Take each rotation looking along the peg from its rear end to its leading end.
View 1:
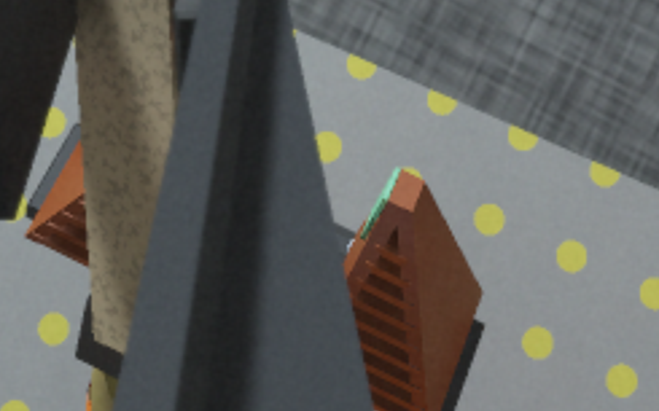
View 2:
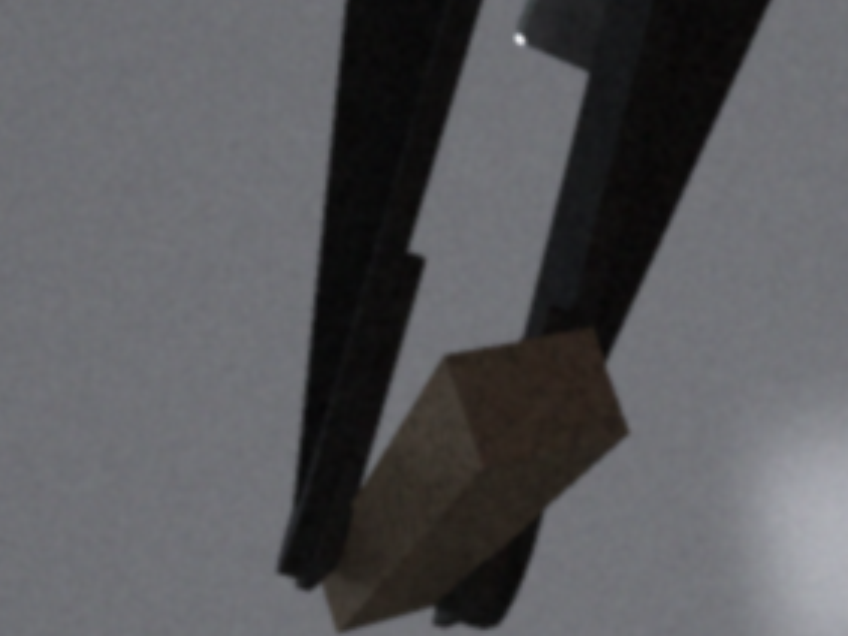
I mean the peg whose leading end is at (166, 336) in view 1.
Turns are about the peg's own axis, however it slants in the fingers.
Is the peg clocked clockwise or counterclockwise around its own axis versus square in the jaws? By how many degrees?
31 degrees clockwise
